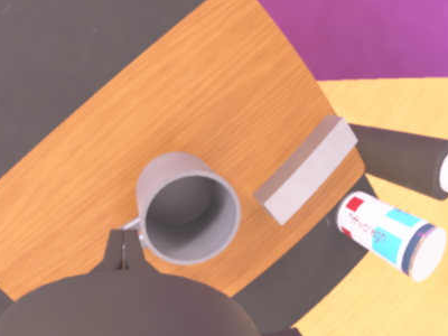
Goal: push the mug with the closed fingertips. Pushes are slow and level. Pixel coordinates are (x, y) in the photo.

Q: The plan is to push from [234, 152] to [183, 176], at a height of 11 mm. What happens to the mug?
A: It slides, and turns counterclockwise by about 20° (seen from above).
